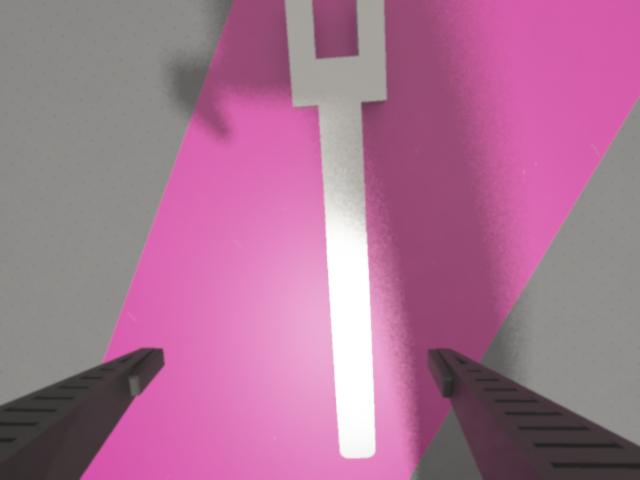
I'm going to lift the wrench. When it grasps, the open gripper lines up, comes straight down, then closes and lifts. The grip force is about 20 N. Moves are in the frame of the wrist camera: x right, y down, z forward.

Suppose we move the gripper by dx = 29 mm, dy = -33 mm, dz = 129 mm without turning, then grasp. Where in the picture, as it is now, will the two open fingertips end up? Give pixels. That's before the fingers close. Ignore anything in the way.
(295, 241) and (412, 240)

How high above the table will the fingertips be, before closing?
3 mm

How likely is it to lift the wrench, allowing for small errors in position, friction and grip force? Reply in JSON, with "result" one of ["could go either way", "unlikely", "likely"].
{"result": "likely"}

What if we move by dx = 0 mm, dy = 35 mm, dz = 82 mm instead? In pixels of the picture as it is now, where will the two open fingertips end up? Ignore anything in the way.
(232, 373) and (379, 374)

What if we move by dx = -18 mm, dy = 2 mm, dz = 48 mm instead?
(172, 324) and (350, 325)
